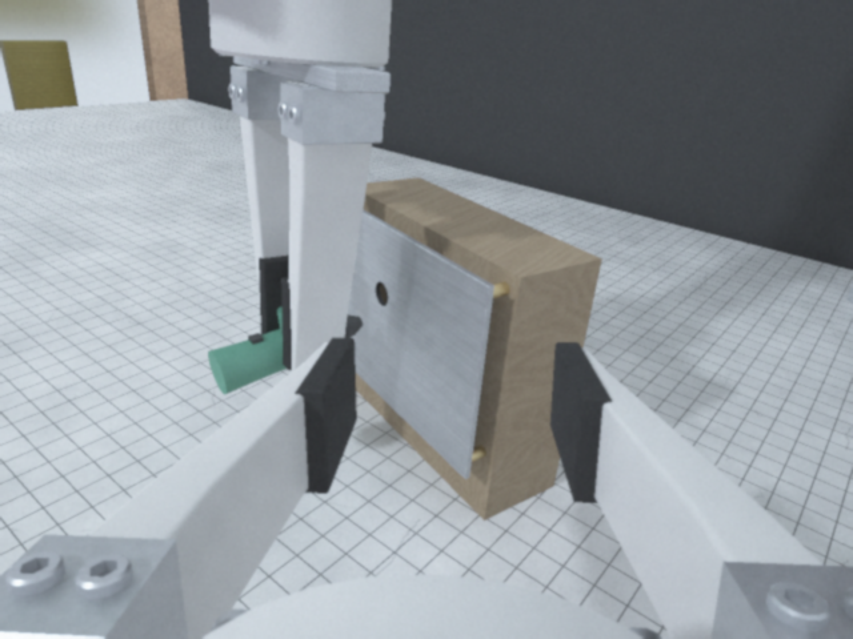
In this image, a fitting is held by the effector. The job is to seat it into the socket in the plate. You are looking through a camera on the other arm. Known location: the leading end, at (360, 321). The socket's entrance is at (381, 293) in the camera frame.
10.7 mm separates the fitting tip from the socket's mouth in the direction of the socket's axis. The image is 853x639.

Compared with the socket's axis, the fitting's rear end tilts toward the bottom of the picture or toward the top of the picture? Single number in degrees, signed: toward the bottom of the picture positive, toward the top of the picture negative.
5.8
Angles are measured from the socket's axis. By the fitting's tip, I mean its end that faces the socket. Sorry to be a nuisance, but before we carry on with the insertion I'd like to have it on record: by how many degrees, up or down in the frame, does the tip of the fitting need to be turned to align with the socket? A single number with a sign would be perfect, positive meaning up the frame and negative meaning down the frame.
-5.8°
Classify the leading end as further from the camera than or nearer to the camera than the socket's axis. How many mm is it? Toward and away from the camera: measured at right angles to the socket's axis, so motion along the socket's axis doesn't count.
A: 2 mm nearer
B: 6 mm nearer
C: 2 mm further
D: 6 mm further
D
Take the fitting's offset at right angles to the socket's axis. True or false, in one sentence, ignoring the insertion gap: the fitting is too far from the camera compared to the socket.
True, it is too far from the camera.
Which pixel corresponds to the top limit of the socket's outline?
(378, 281)
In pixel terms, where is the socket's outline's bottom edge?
(384, 305)
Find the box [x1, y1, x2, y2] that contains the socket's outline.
[375, 281, 388, 305]
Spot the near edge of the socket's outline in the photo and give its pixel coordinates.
(387, 292)
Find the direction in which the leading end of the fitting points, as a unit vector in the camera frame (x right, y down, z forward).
[0.81, -0.31, 0.50]
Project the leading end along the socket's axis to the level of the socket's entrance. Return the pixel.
(380, 316)
